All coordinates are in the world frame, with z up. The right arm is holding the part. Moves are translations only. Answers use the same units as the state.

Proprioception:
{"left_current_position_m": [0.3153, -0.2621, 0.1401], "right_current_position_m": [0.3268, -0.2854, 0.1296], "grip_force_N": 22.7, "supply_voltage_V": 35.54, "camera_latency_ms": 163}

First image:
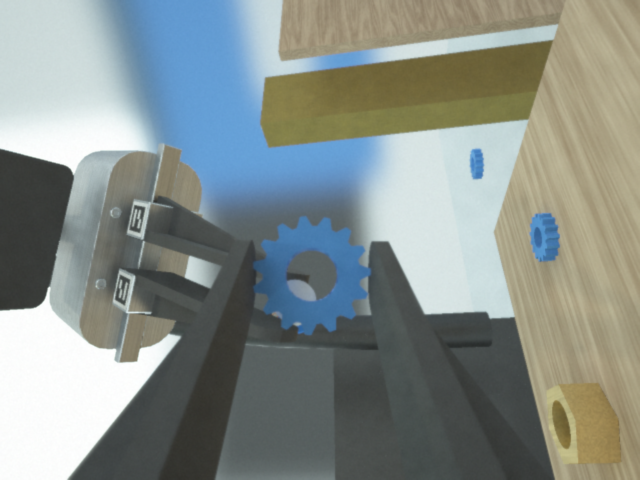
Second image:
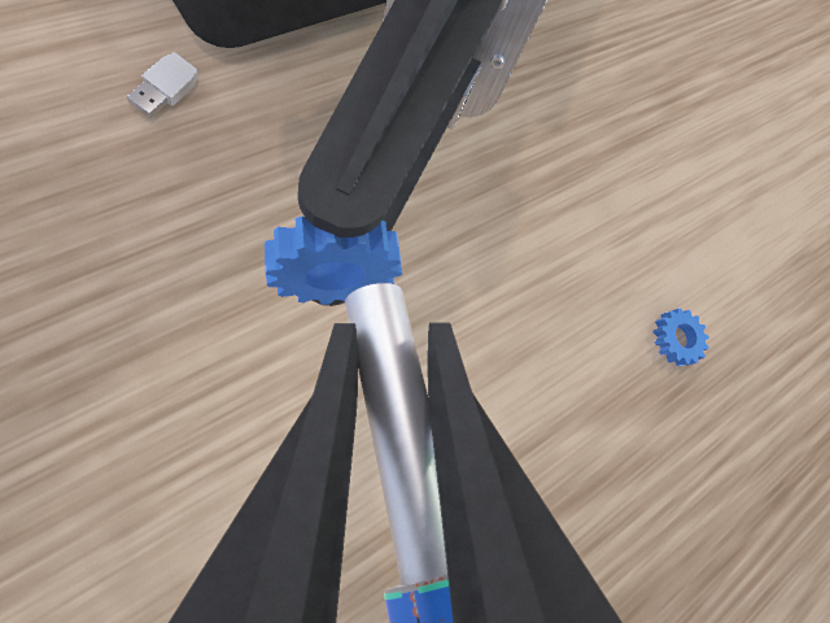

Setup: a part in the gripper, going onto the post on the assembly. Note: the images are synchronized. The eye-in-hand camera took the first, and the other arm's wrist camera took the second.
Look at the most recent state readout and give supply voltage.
35.54 V
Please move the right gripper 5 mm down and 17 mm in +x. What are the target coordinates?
[0.3438, -0.2854, 0.1246]
